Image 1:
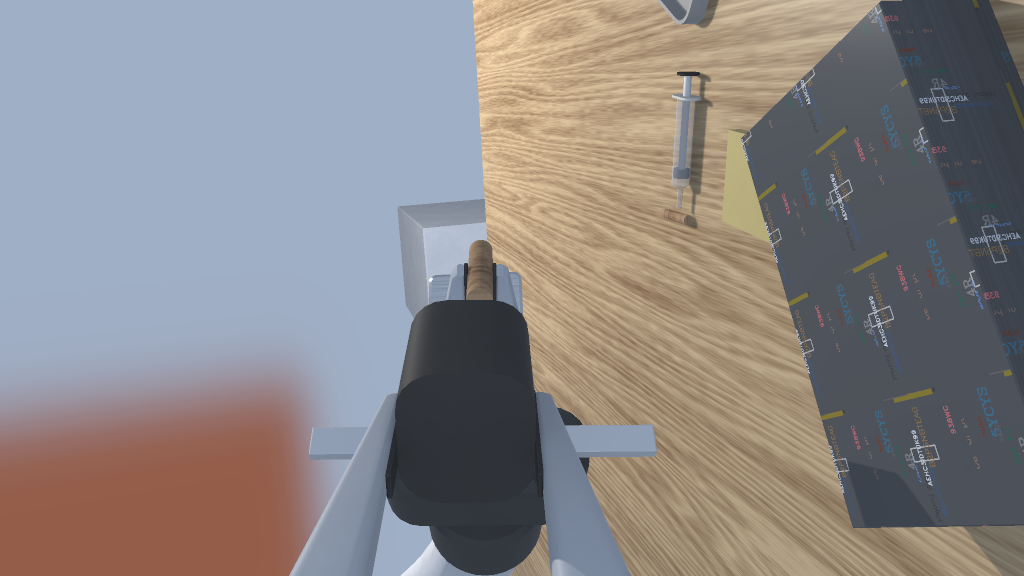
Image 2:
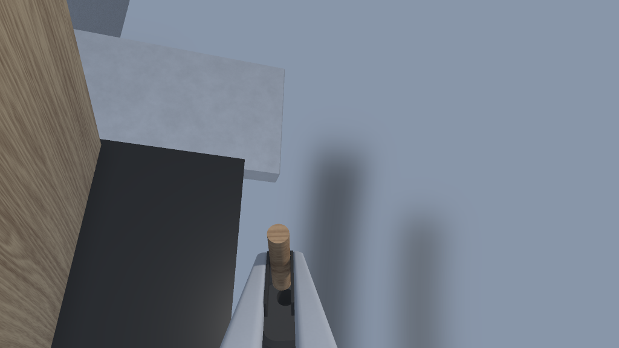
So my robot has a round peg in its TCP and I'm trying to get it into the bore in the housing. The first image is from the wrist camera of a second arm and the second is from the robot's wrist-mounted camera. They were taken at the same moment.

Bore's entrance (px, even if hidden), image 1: (474, 331)
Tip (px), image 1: (479, 300)
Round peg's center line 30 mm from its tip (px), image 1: (480, 256)
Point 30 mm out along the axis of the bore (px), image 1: (476, 276)
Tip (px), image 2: (281, 281)
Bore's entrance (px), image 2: (285, 297)
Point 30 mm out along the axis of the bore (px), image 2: (283, 264)
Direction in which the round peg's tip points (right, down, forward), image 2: [-0.01, 0.62, 0.79]
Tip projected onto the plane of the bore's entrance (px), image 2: (284, 310)
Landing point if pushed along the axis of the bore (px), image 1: (478, 354)
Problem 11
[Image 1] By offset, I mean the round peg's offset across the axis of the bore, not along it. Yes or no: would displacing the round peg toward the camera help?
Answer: Yes
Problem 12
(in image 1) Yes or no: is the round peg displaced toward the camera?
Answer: No
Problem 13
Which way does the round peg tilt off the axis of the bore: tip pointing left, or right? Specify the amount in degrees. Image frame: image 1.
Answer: 0°
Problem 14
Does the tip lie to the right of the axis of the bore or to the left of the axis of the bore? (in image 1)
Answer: Right
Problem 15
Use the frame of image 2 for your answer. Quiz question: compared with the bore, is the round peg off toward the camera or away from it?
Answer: Toward it
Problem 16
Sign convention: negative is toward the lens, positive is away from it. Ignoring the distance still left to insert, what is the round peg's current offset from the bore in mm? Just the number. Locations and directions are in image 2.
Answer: -5.9
